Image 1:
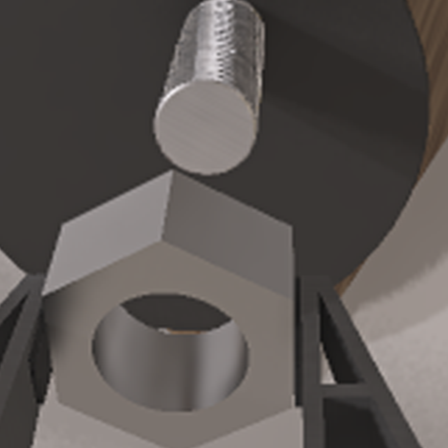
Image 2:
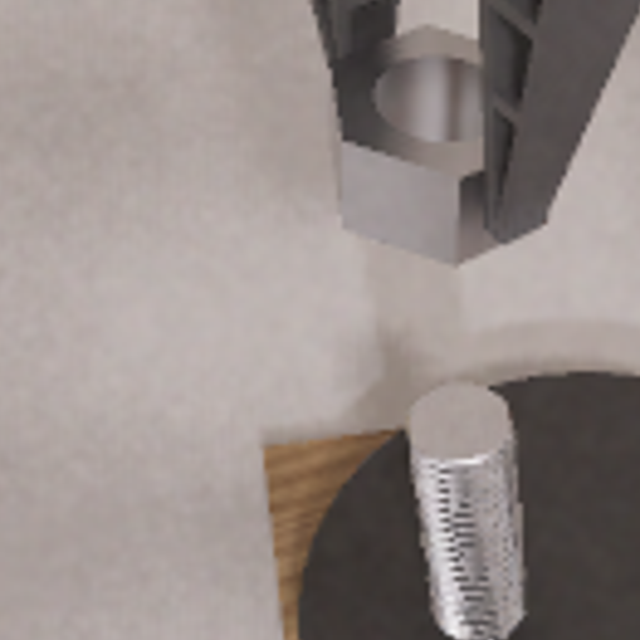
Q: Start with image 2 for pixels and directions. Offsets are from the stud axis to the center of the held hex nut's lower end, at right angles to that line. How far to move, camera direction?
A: 1.1 mm toward the camera.
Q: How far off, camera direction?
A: 1.1 mm too far from the camera.
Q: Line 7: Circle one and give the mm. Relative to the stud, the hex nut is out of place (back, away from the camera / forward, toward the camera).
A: Back, away from the camera, 1.1 mm
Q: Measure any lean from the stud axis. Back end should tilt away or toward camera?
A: toward
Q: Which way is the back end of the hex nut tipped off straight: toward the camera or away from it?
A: The back end is tipped away from the camera.
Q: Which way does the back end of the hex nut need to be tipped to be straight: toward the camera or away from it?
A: The back end needs to be tipped toward the camera.
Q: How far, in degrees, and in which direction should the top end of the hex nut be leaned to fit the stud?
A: 7° to the left
